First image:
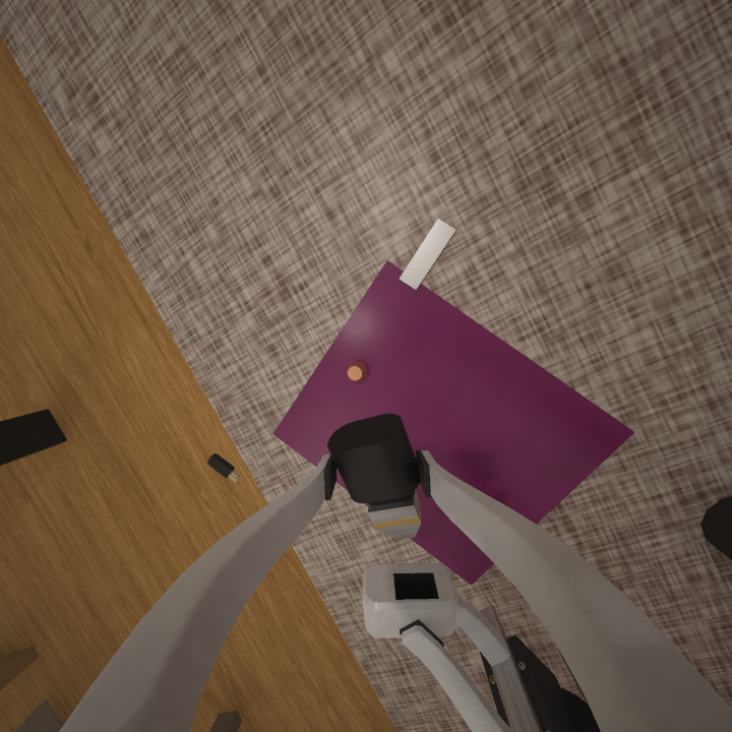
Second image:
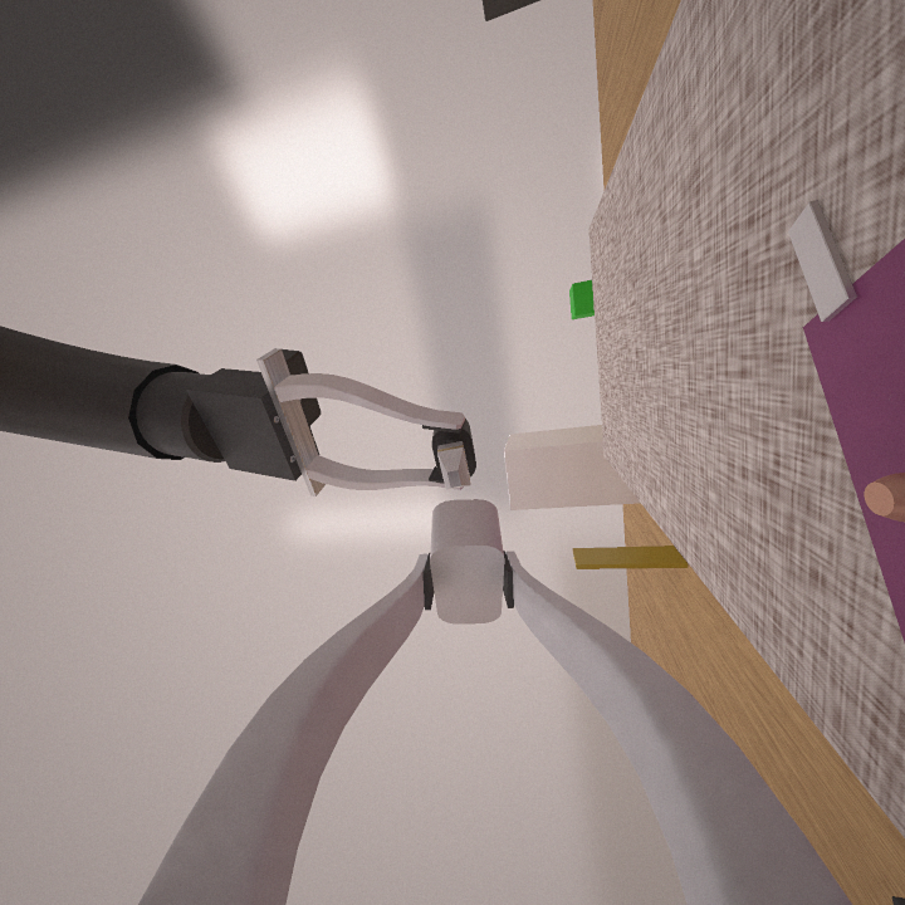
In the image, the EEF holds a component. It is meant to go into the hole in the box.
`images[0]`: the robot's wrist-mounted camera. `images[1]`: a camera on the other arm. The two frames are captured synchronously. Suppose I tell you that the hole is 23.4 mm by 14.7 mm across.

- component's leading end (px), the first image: (406, 533)
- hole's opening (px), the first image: (415, 585)
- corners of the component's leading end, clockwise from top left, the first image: (397, 530), (414, 527), (414, 537), (397, 539)
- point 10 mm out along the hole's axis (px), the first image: (415, 572)
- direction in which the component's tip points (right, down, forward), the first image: [0.35, 0.90, 0.27]
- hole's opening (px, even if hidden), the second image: (460, 533)
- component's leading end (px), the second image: (454, 479)
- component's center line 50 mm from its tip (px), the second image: (454, 446)
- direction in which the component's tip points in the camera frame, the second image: [-0.02, 0.35, -0.94]
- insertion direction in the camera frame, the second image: [-0.01, 0.61, -0.79]
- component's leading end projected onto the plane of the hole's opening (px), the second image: (455, 540)
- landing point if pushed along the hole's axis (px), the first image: (407, 590)
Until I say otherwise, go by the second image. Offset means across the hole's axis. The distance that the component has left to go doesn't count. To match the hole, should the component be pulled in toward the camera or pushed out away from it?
Pulled in
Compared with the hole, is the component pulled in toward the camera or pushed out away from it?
Pushed out
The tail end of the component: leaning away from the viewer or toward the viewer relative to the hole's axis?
away
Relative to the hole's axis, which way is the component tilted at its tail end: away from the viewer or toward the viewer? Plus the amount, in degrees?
away, 17 deg
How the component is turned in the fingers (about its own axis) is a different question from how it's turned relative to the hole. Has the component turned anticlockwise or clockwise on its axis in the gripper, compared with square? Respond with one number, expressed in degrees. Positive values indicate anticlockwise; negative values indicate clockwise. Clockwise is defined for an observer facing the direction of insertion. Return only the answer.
-9
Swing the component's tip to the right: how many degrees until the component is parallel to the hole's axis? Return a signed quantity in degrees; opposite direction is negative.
0
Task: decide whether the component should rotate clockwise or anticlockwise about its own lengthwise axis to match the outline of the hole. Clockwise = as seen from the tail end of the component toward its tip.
anticlockwise
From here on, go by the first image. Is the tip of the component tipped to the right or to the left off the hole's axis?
right
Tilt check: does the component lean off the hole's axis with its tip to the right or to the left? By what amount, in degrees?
right, 17 deg
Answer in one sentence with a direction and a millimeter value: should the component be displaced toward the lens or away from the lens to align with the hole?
It should be displaced 3.1 mm away from the lens.
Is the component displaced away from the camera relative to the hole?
No
